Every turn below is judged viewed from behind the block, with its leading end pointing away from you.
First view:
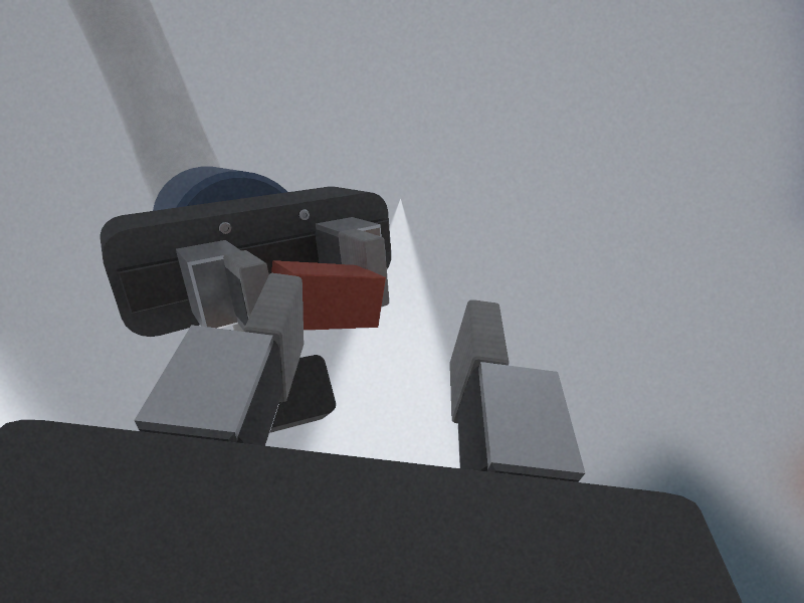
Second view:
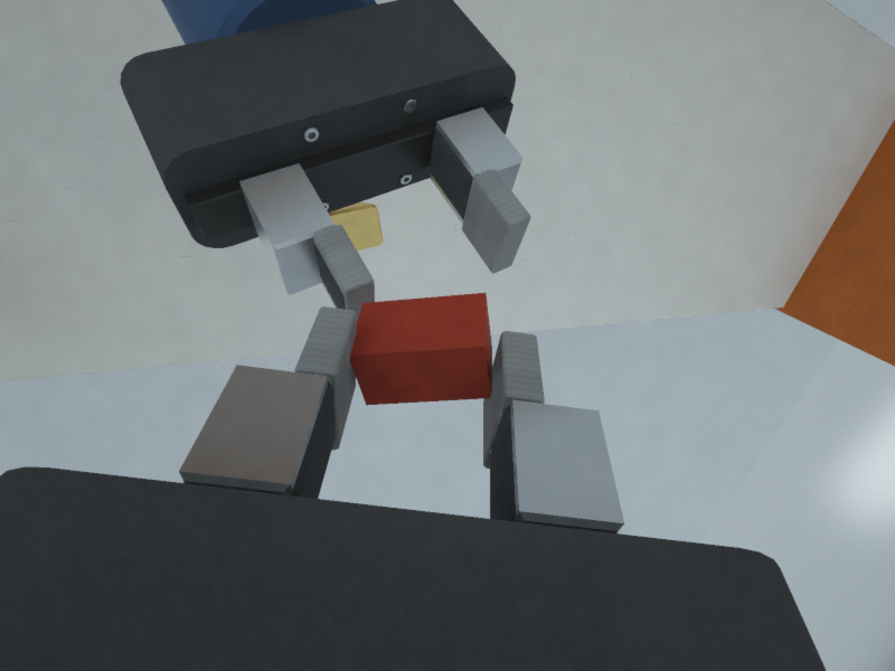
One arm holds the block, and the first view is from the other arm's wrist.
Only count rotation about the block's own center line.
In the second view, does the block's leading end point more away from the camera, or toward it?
away
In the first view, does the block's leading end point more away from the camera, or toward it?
toward
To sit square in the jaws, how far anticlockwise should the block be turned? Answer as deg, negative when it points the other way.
-15
